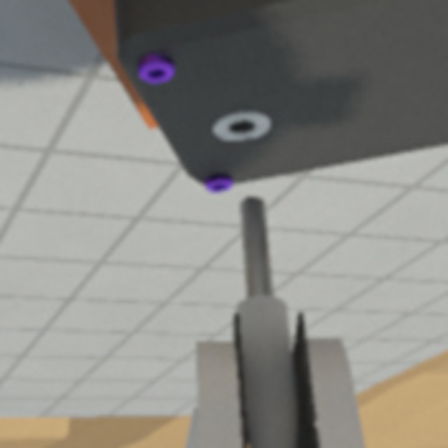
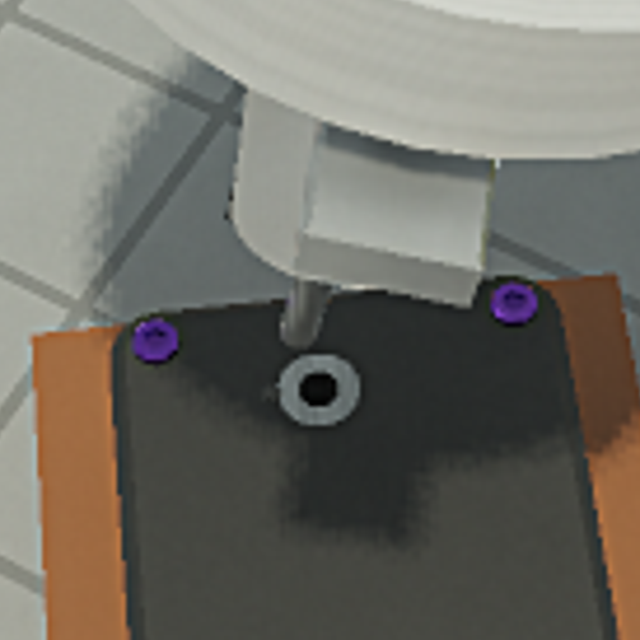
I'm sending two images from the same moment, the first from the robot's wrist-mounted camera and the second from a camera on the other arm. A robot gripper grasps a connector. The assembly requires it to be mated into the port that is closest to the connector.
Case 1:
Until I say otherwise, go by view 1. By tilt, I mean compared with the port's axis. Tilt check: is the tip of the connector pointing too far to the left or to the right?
right

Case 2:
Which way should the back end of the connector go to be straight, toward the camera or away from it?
Away from the camera, by 11°.

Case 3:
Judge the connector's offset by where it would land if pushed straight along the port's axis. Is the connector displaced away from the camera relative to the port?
Yes

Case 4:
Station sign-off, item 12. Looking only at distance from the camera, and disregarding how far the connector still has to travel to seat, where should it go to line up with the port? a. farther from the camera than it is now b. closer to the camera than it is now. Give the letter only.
b
